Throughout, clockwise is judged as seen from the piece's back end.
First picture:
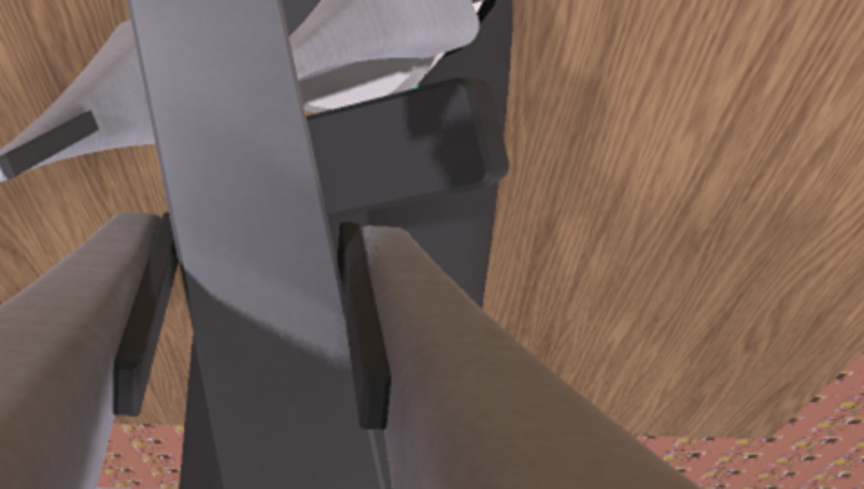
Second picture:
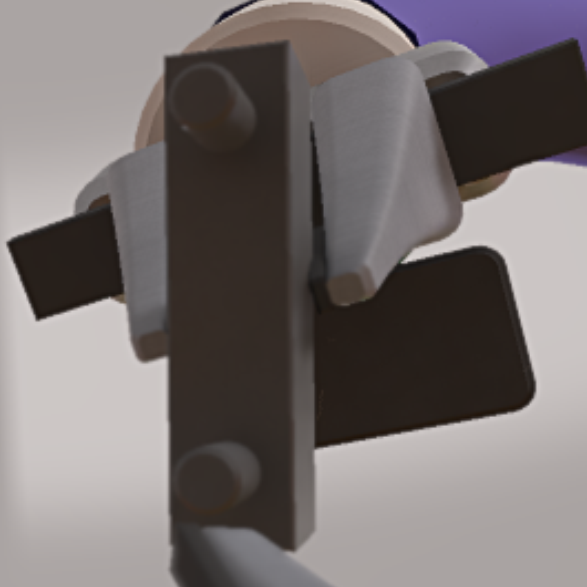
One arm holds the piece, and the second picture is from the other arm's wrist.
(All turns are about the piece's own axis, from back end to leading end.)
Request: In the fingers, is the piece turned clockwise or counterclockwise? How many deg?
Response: 15° counterclockwise
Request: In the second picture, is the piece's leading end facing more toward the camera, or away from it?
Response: Toward
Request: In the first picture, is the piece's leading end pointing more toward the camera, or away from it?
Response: Away
